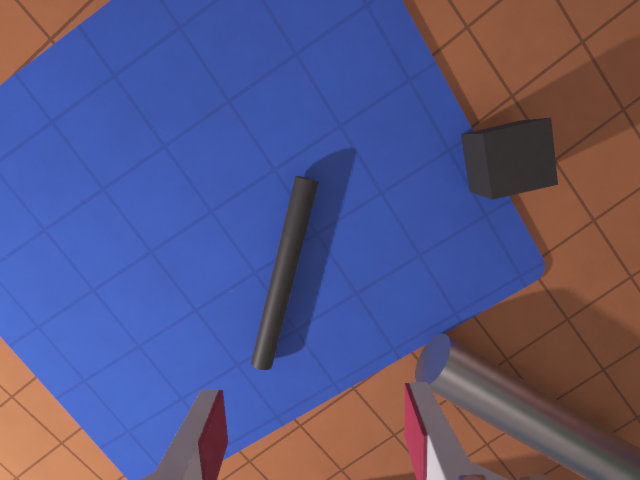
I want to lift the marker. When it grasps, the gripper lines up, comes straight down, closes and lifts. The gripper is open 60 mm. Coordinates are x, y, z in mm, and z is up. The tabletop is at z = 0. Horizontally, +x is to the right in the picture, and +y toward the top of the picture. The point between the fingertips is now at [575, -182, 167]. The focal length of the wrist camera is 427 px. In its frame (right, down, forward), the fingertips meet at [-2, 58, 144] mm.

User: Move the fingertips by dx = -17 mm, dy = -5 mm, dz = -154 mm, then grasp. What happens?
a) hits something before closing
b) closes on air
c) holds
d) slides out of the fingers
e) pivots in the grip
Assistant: d
